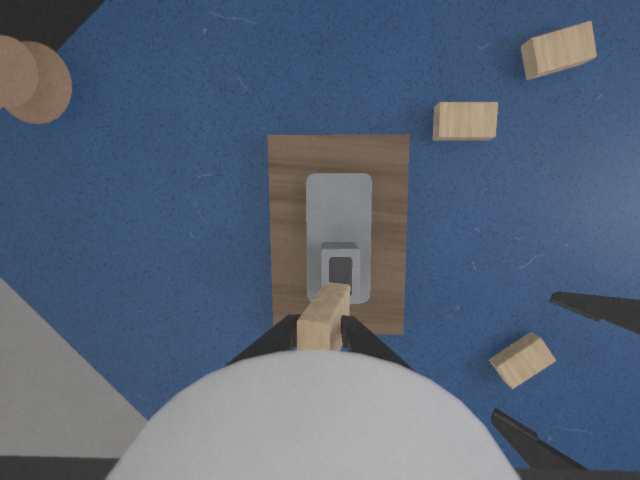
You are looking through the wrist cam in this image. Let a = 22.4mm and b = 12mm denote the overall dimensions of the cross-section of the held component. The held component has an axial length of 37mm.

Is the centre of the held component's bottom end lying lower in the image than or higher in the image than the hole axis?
Lower

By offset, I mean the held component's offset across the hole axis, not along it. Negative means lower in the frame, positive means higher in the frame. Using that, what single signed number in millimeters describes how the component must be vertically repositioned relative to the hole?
+4 mm

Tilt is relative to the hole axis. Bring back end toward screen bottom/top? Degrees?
Toward screen top, 6°

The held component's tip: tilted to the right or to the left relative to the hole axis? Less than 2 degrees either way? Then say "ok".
Right

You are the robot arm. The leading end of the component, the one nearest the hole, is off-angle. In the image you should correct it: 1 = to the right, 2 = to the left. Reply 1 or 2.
2

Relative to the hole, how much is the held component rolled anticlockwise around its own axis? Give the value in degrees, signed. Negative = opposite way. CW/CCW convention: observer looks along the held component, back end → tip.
-2

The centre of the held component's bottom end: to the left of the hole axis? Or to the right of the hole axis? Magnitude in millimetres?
4 mm left

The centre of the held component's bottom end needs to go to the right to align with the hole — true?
Yes

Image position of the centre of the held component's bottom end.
(336, 305)

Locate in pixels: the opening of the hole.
(340, 276)

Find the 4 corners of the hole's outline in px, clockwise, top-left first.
(329, 256), (352, 256), (352, 296), (329, 296)

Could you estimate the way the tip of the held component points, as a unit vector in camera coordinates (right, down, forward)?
[0.26, -0.24, 0.94]

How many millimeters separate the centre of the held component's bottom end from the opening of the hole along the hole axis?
Unclear from nearly end-on: about 37 to 57 mm. A side view would settle it.

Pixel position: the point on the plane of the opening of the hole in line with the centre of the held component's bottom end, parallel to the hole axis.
(334, 282)
